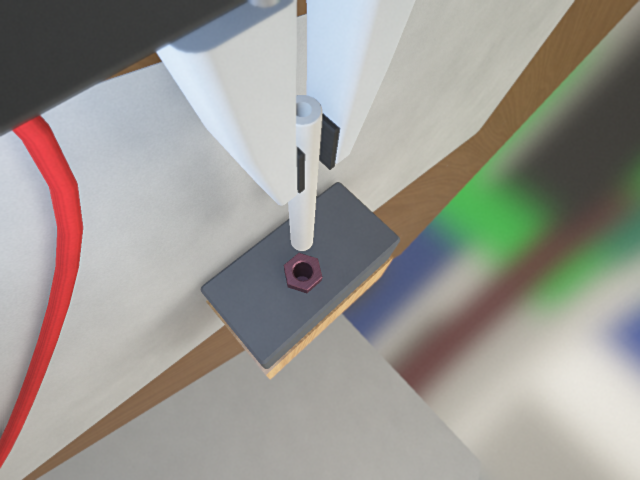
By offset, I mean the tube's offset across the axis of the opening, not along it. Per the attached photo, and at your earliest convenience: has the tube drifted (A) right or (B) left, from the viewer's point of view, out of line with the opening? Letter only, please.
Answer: B
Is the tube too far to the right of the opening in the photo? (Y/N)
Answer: N
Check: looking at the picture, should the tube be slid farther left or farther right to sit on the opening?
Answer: Farther right
